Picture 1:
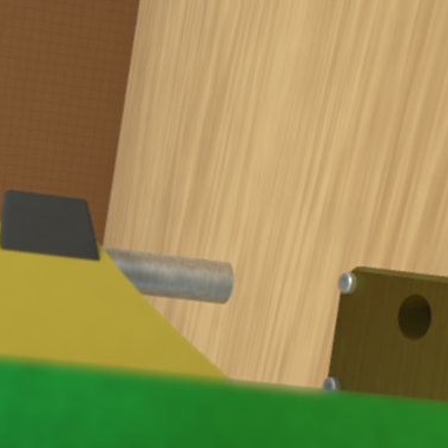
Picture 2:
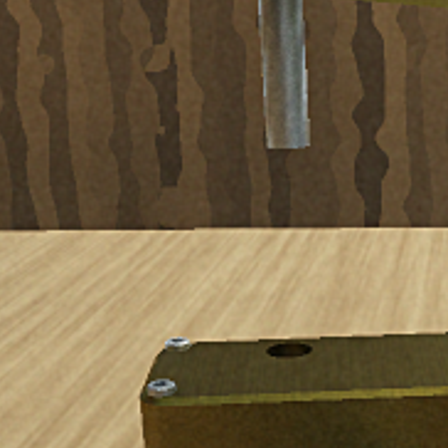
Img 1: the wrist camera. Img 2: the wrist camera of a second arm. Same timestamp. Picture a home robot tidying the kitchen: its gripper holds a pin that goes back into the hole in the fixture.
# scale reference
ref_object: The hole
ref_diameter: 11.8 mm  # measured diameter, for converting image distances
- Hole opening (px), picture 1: (414, 317)
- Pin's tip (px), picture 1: (225, 283)
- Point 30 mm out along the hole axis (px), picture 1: (300, 304)
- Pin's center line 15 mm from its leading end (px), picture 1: (164, 275)
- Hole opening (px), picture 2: (289, 350)
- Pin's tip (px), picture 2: (288, 145)
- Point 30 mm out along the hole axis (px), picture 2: (283, 232)
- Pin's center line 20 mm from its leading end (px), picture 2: (283, 60)
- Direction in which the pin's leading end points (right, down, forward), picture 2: [0.04, 0.96, 0.29]
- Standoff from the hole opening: 50.6 mm
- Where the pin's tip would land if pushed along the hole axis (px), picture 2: (297, 346)
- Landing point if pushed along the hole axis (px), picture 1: (422, 306)
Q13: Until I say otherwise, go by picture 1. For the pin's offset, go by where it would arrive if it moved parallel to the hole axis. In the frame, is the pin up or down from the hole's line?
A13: It's up from the line in the frame.
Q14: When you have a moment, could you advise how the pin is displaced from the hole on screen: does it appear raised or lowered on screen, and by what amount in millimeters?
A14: Raised, 3.0 mm
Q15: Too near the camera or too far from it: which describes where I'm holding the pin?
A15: Too near the camera.
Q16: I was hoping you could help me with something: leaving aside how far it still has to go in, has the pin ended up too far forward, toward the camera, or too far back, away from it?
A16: forward
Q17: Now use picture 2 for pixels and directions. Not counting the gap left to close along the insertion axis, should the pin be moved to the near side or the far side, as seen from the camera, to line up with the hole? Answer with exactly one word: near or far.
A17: near
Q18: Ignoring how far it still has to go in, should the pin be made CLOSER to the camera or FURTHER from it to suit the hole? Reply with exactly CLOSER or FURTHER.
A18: CLOSER
